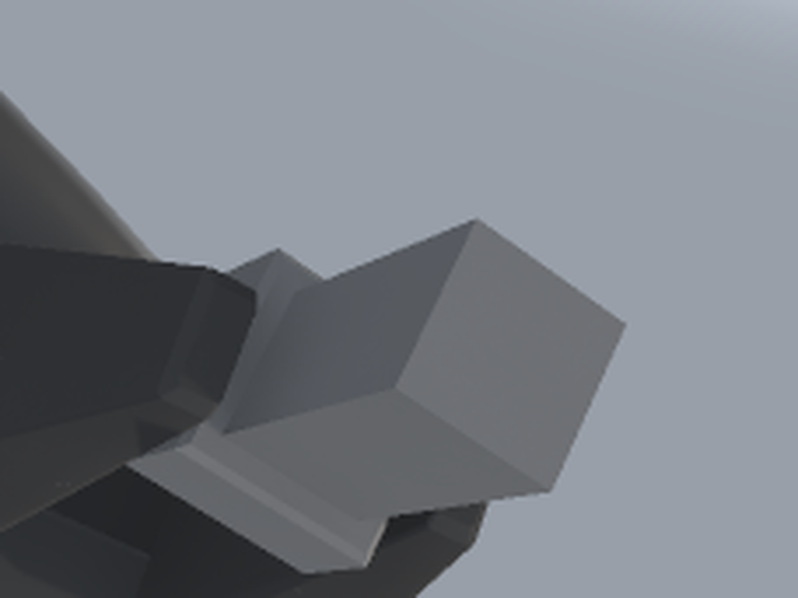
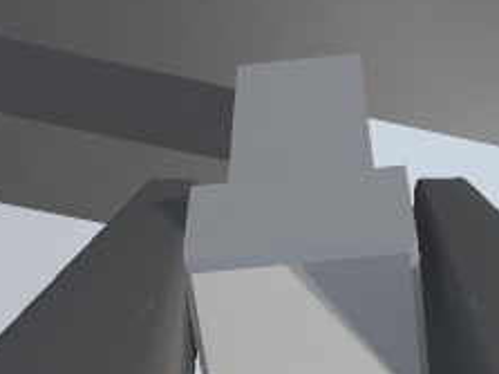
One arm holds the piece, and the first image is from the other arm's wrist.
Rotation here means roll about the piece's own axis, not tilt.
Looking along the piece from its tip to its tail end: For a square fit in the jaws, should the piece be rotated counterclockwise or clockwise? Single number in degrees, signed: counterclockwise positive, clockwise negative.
+6
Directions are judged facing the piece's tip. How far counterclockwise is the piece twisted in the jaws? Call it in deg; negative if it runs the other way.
-6
